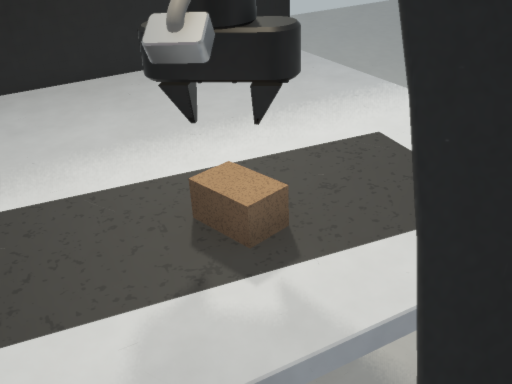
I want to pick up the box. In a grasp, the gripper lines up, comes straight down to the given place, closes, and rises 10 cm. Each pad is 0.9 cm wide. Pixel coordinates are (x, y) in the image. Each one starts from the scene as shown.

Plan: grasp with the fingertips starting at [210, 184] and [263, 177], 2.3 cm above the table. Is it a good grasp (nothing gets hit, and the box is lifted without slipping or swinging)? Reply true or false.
false

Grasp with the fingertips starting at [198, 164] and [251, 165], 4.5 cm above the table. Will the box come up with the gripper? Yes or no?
No

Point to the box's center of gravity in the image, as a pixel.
[238, 201]
